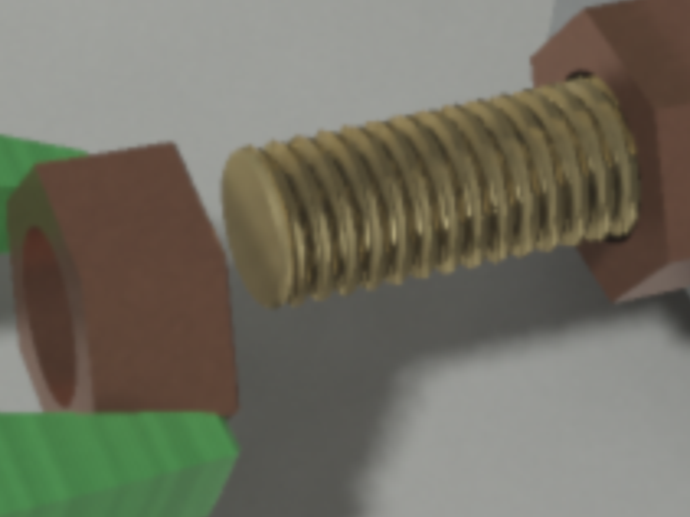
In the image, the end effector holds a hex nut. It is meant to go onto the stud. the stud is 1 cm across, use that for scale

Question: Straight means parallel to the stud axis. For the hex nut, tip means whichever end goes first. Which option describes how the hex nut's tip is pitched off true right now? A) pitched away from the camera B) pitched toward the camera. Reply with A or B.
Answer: B
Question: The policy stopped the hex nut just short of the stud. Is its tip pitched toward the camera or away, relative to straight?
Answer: Its tip is pitched toward the camera.
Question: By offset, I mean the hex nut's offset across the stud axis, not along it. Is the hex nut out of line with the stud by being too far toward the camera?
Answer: Yes
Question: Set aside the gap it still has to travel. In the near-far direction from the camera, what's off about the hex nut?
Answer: It's too near the camera.
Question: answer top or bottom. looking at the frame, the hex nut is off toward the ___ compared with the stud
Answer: bottom
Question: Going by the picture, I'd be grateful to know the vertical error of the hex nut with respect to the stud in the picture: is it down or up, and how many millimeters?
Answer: Down, 2.8 mm
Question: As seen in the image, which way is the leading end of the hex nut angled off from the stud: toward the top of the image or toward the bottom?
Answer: bottom
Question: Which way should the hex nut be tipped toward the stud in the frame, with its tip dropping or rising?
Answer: rising
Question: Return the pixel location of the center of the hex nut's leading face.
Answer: (189, 292)
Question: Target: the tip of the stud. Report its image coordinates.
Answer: (250, 230)
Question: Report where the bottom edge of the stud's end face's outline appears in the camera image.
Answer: (268, 310)
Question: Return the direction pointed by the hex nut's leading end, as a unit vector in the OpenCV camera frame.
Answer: [0.98, -0.15, 0.14]
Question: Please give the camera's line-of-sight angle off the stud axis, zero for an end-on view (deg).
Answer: 71.2
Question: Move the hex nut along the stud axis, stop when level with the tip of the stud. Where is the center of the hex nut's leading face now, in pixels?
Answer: (269, 275)
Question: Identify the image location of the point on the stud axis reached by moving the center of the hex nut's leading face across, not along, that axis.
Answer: (171, 246)
